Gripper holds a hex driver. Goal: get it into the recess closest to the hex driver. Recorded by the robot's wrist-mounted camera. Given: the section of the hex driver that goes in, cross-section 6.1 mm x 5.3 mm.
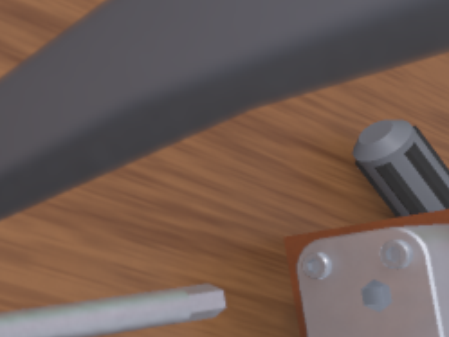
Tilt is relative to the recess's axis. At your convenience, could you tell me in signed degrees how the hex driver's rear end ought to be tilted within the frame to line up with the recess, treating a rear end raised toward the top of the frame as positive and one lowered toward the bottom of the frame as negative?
+2°
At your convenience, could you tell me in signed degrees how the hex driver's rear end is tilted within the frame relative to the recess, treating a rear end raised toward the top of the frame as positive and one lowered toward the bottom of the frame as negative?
-2°
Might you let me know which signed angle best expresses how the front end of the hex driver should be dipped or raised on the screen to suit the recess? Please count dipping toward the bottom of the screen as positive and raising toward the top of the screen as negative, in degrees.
+2°
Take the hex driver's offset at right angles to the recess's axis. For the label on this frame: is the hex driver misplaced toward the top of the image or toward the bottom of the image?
Top
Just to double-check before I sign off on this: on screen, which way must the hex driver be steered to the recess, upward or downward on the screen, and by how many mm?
Downward, 2.6 mm
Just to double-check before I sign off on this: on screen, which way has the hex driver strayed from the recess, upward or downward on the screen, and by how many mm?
Upward, 2.6 mm
